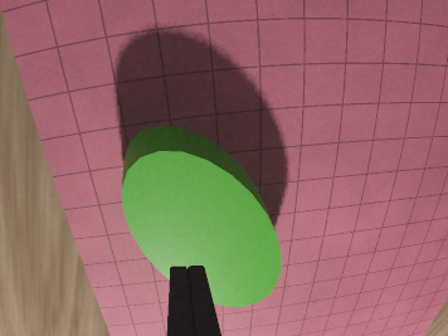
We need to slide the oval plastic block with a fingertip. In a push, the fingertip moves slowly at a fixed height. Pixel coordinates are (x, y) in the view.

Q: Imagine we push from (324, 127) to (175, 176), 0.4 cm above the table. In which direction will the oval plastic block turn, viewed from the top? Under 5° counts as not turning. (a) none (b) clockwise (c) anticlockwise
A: c
